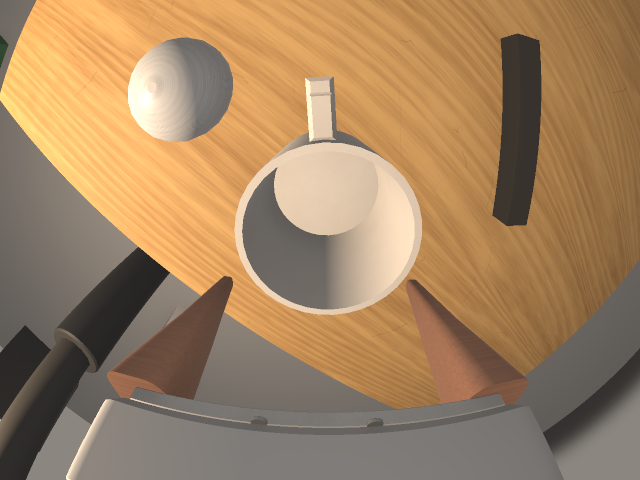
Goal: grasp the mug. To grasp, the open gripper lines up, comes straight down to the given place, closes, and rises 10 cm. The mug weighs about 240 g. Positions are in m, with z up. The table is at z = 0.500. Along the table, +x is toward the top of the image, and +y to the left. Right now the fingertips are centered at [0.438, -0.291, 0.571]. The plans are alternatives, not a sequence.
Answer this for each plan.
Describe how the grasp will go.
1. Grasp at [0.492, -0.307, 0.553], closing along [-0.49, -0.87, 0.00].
It's held firmly, and lifts cleanly.
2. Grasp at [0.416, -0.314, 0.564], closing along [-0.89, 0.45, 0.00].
A finger hits the mug on the way in.
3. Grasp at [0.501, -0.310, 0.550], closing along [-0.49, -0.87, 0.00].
It's held firmly, and lifts cleanly.
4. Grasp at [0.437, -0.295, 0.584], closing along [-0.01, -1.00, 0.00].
It slips out as the fingers close.
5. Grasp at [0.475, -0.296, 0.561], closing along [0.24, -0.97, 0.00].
It's held firmly, and lifts cleanly.
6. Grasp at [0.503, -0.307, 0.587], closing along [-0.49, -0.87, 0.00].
It slips out as the fingers close.
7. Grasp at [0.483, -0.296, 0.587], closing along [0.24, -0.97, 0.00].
It's held firmly, and lifts cleanly.
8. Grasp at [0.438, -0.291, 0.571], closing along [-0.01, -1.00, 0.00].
It slips out as the fingers close.
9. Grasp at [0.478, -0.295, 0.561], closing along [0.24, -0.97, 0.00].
It's held firmly, and lifts cleanly.
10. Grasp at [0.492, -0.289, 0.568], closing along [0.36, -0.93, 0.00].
It's held firmly, and lifts cleanly.
